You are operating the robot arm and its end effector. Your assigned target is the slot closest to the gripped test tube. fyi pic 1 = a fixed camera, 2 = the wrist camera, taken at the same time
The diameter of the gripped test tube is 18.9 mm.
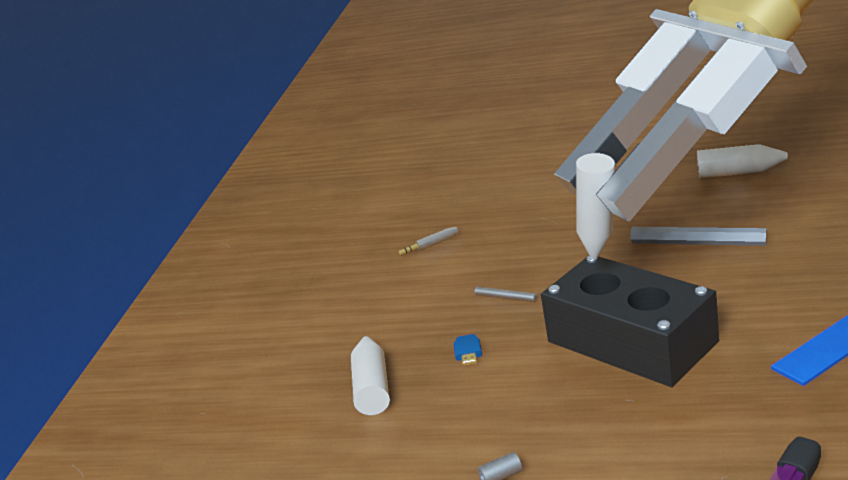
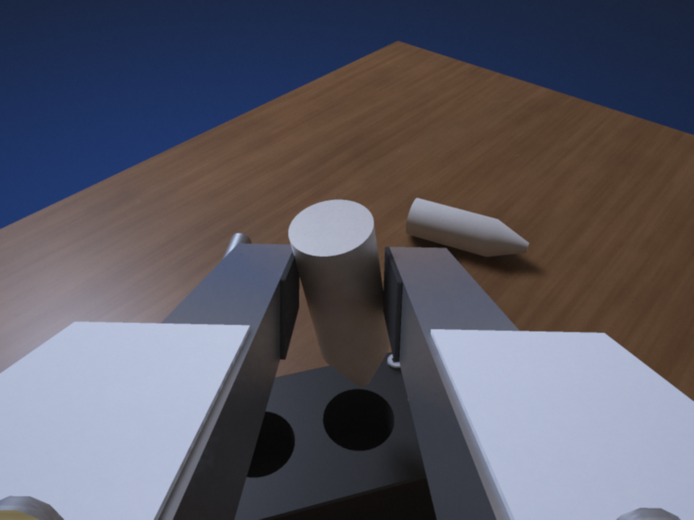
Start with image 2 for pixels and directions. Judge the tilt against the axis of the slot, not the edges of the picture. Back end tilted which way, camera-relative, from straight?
Toward the camera.

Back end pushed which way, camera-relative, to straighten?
Away from the camera.

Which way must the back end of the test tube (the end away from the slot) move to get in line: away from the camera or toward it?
Away from the camera

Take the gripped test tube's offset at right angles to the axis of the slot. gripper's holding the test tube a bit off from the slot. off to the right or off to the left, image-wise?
to the right

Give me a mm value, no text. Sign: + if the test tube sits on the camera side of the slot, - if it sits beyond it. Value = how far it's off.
-1.0

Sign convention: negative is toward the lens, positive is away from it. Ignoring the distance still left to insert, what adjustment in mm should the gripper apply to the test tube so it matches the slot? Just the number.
-1.0

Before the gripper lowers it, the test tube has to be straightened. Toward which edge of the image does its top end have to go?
Right
